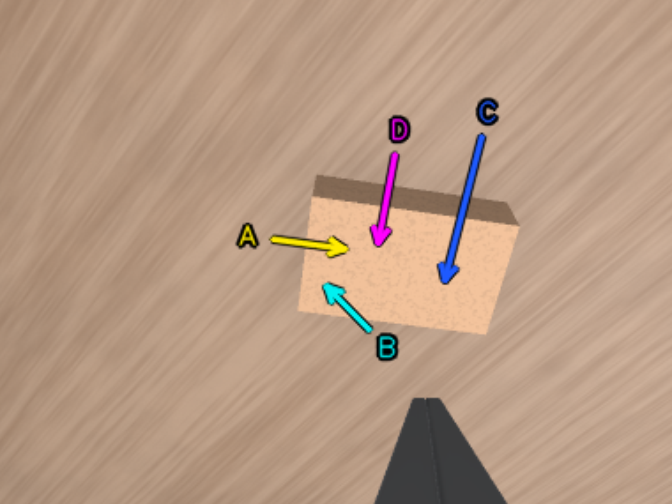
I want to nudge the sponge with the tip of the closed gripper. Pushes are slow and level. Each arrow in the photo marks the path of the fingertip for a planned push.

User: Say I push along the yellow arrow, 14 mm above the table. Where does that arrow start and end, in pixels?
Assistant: From (273, 239) to (344, 248)

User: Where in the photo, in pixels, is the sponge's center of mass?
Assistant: (403, 256)

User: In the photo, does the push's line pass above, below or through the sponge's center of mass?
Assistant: Through it

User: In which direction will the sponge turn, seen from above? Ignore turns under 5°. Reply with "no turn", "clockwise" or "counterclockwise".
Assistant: no turn
